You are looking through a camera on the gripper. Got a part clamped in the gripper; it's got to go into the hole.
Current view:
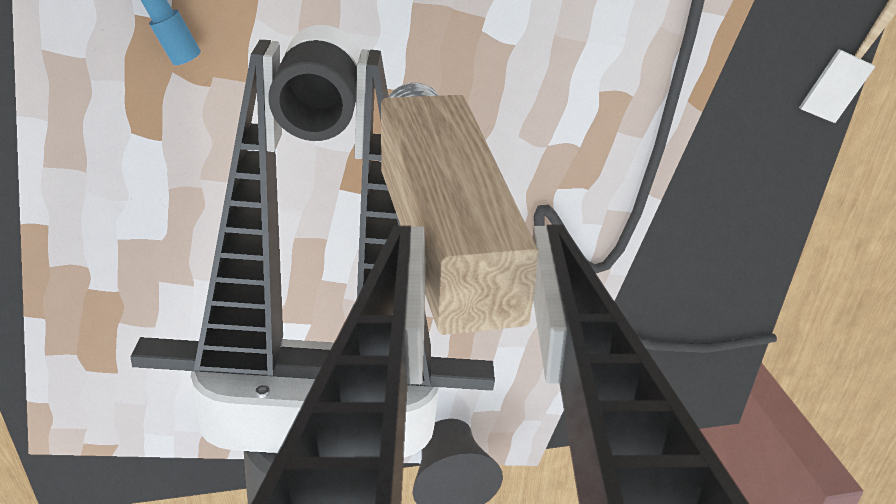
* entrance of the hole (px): [311, 103]
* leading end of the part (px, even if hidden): [412, 109]
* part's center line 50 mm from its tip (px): [452, 208]
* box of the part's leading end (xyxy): [385, 83, 439, 134]
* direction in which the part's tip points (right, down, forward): [-0.21, -0.56, 0.80]
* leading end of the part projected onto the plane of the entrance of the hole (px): [412, 103]

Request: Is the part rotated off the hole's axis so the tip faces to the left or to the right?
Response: left

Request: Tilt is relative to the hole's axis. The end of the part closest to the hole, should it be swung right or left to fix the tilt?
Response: It should be swung right.

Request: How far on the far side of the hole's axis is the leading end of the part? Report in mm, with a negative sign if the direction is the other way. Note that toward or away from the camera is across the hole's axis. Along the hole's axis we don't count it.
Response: -6.7

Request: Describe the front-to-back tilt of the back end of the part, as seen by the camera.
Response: Leaning toward the camera

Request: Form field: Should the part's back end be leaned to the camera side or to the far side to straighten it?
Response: The back end should be leaned 3.3° to the far side.
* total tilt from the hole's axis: 11.5°
